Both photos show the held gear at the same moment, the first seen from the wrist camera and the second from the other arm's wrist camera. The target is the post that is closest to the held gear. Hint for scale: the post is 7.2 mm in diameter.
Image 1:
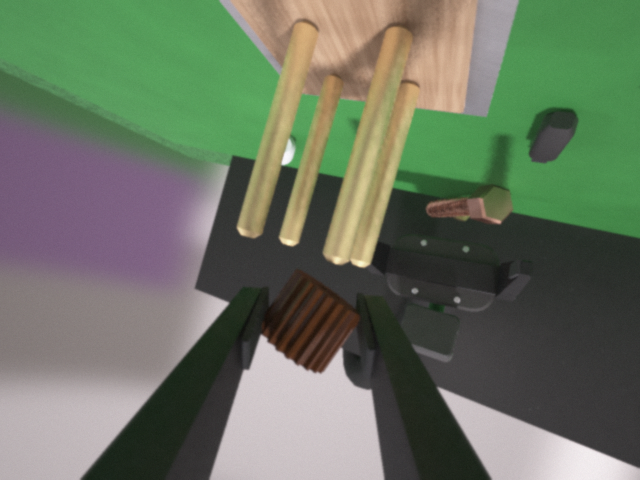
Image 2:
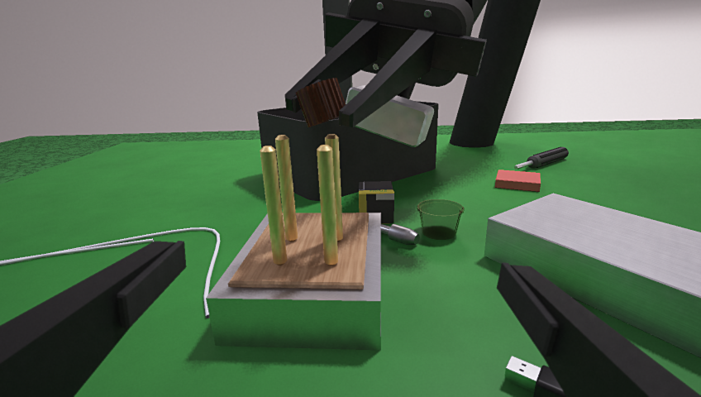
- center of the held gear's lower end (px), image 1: (329, 291)
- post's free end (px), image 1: (334, 262)
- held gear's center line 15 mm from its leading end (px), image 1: (297, 337)
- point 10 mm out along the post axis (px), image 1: (323, 300)
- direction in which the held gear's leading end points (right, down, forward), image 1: [0.58, -0.82, 0.02]
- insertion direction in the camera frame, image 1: [0.27, -0.96, 0.00]
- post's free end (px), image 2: (331, 134)
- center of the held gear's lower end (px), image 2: (328, 120)
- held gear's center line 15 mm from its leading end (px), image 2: (318, 91)
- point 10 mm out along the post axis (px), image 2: (330, 115)
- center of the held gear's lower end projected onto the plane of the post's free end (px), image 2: (329, 136)
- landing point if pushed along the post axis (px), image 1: (337, 262)

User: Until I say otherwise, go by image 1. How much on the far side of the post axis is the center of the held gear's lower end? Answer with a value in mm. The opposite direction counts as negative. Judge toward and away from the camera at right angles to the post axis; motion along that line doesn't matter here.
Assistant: 5

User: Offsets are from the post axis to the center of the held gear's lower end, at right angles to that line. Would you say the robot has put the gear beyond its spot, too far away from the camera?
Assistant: Yes

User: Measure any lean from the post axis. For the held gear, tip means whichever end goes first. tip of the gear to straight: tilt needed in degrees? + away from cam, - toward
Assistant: -2°

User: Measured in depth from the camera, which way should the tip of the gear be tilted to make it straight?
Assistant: Toward the camera

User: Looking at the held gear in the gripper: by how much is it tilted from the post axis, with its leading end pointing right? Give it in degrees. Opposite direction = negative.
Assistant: 19

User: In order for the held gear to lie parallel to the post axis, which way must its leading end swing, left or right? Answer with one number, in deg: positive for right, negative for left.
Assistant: -19
